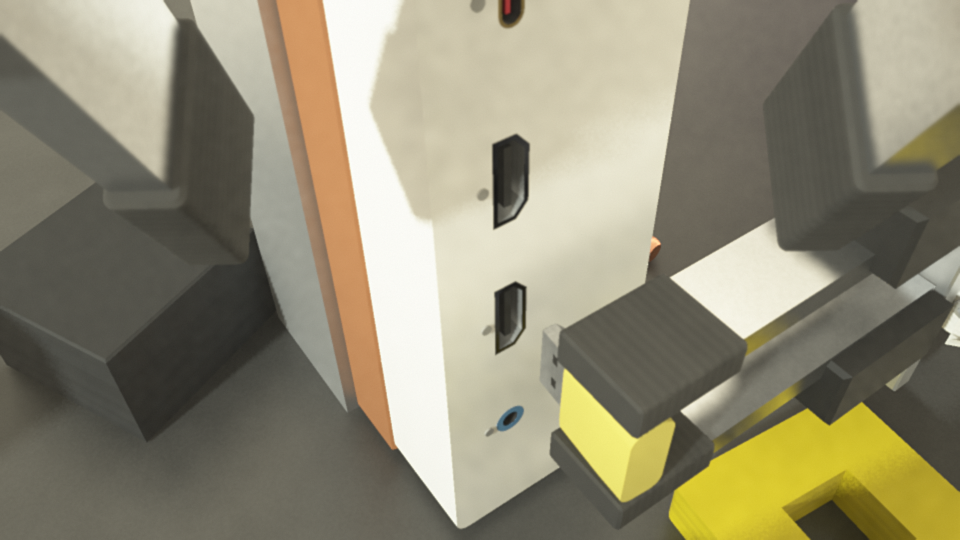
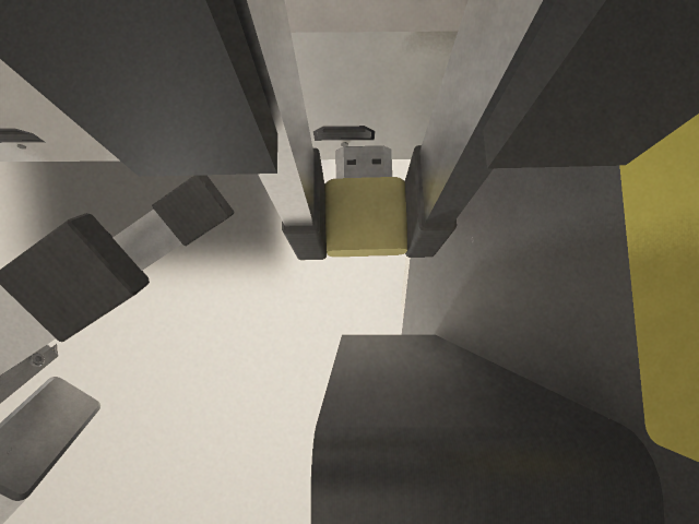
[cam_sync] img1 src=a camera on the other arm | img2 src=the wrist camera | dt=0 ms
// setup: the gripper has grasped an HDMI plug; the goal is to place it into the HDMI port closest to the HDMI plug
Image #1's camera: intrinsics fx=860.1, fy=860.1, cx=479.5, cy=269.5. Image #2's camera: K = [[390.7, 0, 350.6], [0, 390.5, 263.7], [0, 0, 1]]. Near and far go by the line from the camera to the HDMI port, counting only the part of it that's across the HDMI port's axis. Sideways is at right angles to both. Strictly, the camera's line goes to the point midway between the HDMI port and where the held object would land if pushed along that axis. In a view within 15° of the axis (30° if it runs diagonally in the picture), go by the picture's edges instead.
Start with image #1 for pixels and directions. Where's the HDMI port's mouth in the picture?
(510, 316)
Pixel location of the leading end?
(551, 349)
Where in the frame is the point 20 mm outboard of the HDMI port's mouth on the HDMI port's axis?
(585, 391)
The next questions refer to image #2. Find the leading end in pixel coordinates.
(363, 149)
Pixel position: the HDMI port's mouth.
(344, 133)
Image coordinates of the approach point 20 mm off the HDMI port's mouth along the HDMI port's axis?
(344, 204)
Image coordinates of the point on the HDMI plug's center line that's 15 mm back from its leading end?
(365, 207)
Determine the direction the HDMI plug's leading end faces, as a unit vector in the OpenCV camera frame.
[-0.03, -0.99, 0.17]
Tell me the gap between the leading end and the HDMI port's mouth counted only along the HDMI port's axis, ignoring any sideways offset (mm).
7
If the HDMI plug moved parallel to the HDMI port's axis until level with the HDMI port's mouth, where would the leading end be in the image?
(362, 125)
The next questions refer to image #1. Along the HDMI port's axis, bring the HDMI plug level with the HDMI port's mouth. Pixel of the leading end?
(526, 325)
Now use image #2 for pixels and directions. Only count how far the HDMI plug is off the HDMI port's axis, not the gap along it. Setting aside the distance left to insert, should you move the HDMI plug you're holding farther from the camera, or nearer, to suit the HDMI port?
Farther
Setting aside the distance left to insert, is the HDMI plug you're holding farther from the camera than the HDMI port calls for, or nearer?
Nearer
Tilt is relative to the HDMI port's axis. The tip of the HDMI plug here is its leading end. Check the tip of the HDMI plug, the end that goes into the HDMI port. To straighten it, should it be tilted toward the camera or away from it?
Away from it
